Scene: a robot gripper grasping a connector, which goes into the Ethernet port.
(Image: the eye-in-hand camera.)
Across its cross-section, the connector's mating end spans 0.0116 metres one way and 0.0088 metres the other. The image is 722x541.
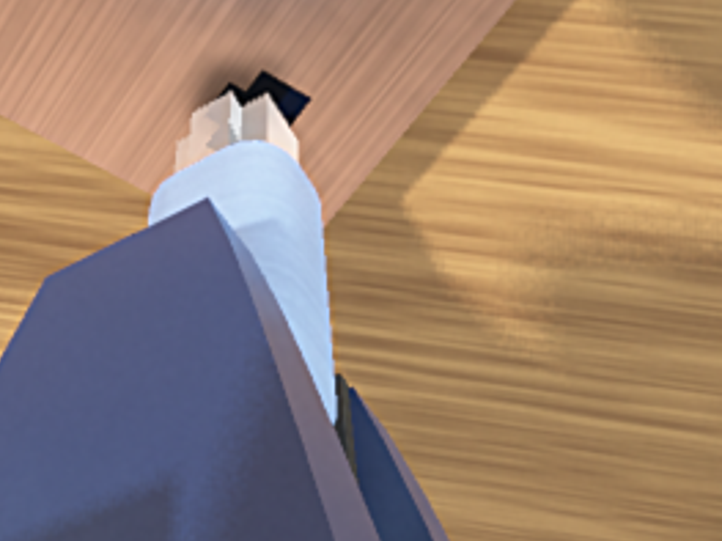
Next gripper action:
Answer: Swing the connector's rear end 3.3° away from the viewer, pivoting on its tip. Roll it 25.9° anticlockwise, as seen from its rear end. Move the connector 2 mm to the right. Then push it straight in.
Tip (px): x=237, y=139
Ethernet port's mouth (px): x=258, y=122
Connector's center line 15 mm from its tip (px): x=235, y=209
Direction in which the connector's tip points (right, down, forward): [0.02, -0.54, 0.84]
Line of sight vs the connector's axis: 27.9°
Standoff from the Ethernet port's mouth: 4 mm
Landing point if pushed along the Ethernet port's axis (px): x=237, y=119
